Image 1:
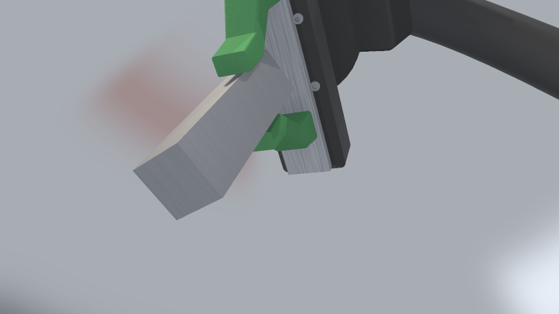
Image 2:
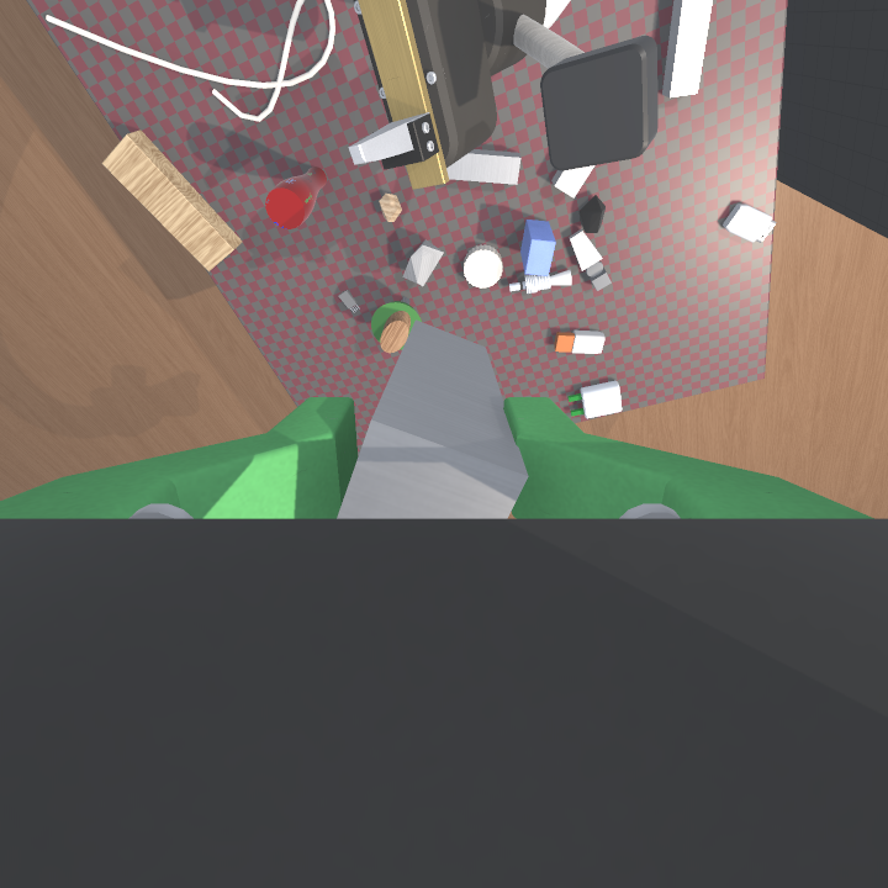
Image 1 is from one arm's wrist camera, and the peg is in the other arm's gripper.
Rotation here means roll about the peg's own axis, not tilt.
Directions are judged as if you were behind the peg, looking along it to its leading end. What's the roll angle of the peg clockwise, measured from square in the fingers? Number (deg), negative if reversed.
21
